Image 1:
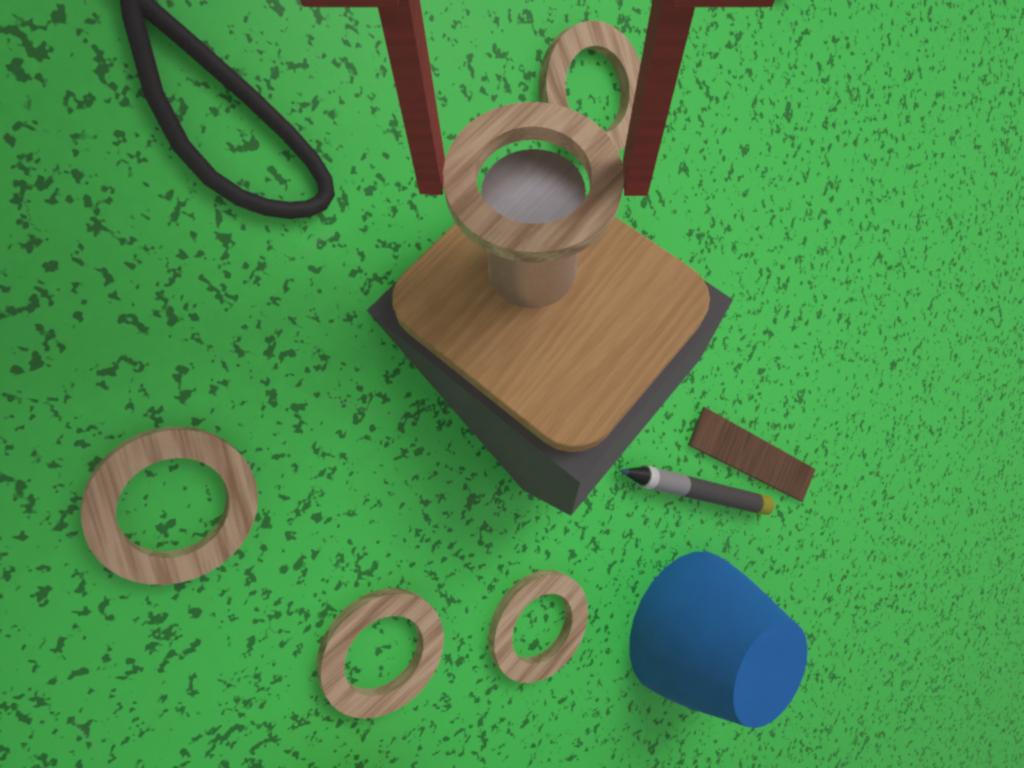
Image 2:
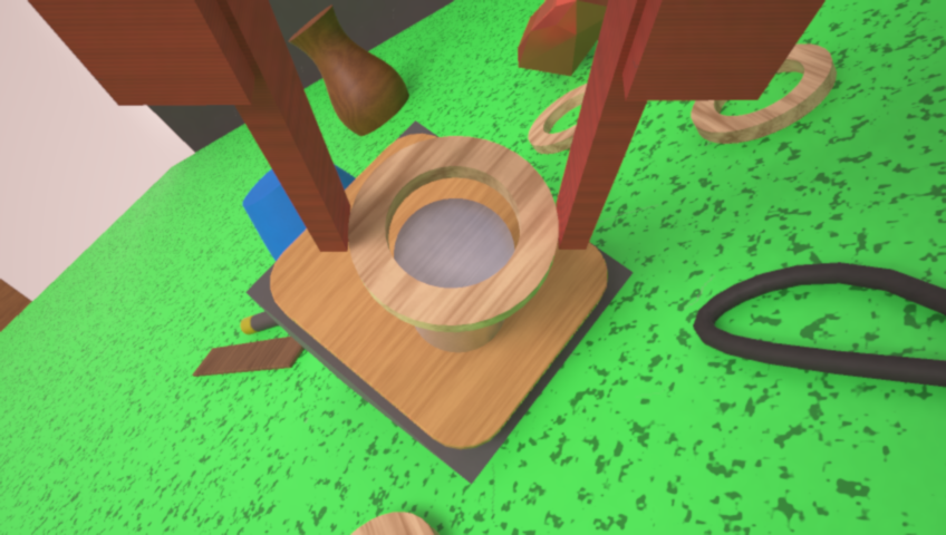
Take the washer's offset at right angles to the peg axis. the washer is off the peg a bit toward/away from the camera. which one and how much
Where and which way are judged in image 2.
away, 2.0 mm
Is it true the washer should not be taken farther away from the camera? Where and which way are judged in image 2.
Yes
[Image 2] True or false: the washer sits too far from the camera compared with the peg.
True
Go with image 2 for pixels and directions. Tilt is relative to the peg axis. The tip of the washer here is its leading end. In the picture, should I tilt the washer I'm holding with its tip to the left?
Yes
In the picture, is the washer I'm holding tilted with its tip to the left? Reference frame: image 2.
No
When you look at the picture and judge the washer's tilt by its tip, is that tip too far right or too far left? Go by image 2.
The tip is too far right.
